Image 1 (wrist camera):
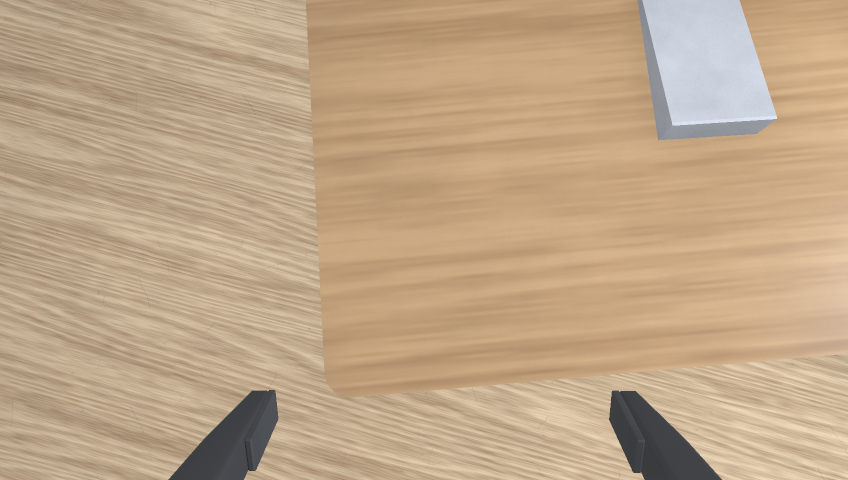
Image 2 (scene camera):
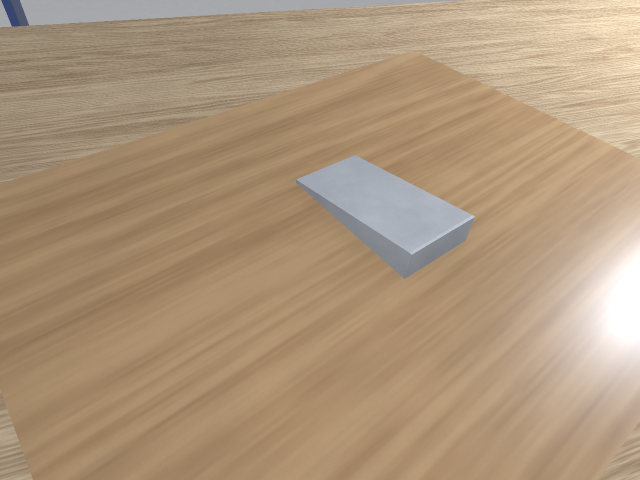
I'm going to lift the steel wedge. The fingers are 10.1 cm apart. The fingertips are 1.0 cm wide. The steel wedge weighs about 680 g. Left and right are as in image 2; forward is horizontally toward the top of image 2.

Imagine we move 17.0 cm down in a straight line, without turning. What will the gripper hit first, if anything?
The table
